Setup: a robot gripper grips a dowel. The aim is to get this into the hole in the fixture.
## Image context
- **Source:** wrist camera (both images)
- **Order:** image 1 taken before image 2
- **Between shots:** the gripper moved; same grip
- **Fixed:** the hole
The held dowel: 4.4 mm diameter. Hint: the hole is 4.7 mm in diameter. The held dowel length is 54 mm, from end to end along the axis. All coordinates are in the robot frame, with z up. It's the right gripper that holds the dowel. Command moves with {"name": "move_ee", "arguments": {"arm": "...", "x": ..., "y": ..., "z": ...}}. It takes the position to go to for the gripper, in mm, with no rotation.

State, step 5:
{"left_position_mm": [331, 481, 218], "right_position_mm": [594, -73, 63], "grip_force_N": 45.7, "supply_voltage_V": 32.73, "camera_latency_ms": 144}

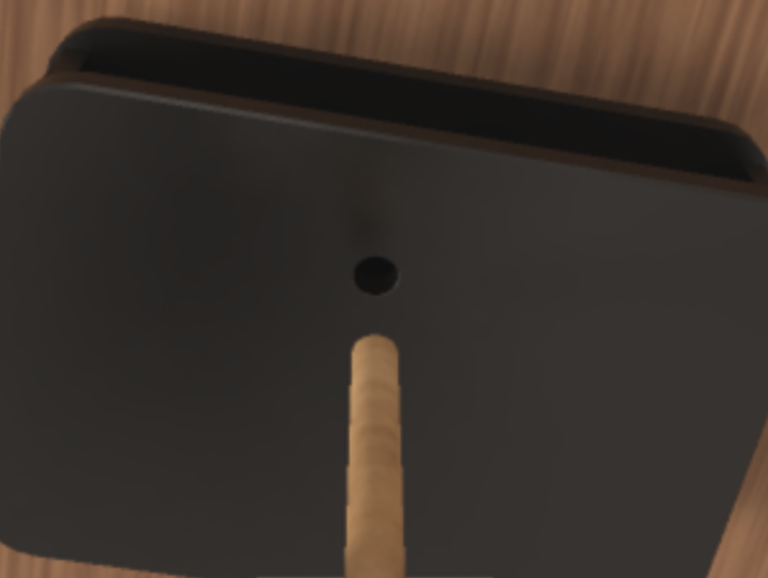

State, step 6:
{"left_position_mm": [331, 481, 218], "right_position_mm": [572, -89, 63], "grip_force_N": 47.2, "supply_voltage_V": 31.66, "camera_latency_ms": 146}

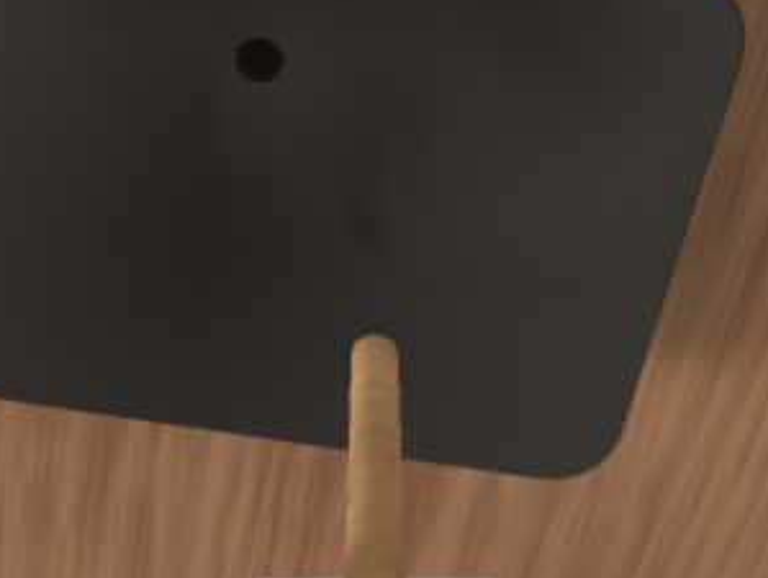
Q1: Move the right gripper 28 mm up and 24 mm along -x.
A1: {"name": "move_ee", "arguments": {"arm": "right", "x": 548, "y": -89, "z": 91}}

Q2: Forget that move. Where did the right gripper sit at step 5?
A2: [594, -73, 63]
